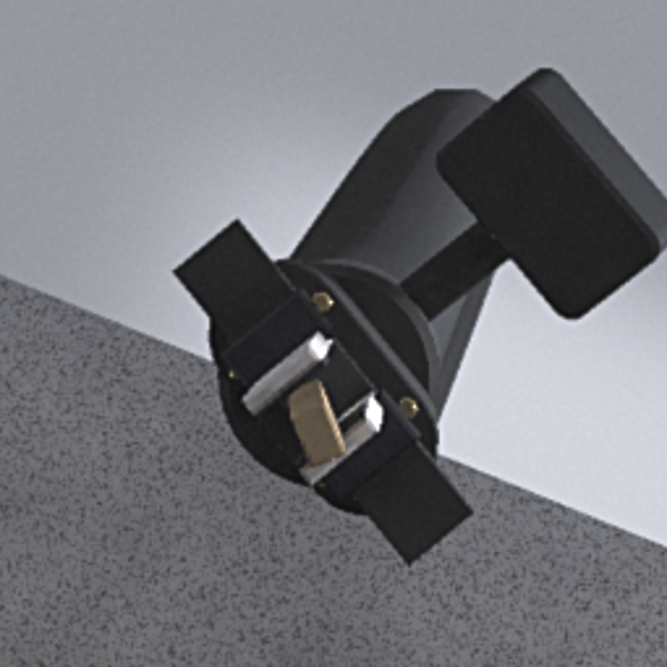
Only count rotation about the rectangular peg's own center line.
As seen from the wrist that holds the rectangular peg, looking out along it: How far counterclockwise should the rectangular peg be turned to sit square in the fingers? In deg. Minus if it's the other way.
-17
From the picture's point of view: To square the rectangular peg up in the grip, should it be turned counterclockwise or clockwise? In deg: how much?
17° counterclockwise
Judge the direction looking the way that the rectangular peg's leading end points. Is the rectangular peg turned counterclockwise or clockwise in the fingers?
counterclockwise
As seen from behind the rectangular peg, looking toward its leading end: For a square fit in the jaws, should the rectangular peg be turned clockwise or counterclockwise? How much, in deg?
17° clockwise
